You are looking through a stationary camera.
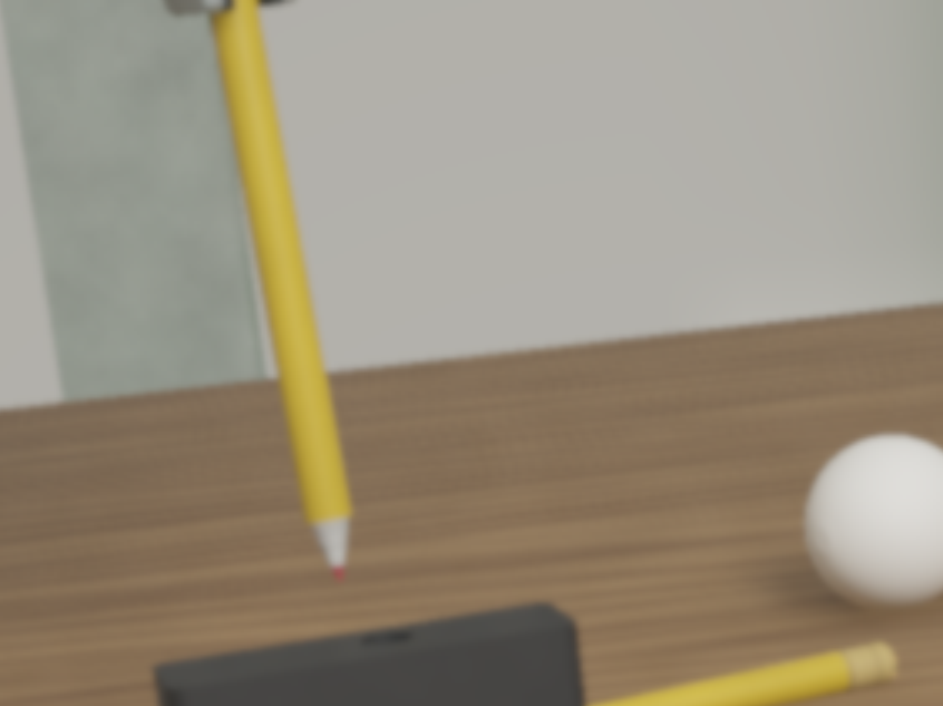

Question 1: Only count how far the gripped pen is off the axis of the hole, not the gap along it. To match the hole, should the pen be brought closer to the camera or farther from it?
Closer

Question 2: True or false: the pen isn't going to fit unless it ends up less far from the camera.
True

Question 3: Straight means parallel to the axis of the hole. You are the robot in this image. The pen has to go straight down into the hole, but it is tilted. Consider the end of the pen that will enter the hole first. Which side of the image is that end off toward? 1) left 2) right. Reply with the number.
2

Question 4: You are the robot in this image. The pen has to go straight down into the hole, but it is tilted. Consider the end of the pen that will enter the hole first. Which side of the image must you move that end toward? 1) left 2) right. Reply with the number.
1

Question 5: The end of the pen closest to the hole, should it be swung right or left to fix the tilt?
It should be swung left.

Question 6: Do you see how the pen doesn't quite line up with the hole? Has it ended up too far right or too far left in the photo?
It's ended up too far left.

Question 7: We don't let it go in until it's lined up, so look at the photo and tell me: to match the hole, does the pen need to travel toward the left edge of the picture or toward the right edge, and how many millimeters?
Toward the right edge, 6.7 mm

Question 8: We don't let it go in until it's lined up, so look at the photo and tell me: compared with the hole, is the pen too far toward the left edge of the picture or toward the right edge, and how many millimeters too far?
Toward the left edge, 6.7 mm

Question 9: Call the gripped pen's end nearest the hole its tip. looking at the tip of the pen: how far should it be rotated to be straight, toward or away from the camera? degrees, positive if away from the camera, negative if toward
+3°

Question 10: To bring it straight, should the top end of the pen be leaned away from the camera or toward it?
Lean it 3 degrees toward the camera.

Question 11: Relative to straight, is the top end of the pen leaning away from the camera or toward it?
It leans 3 degrees away from the camera.
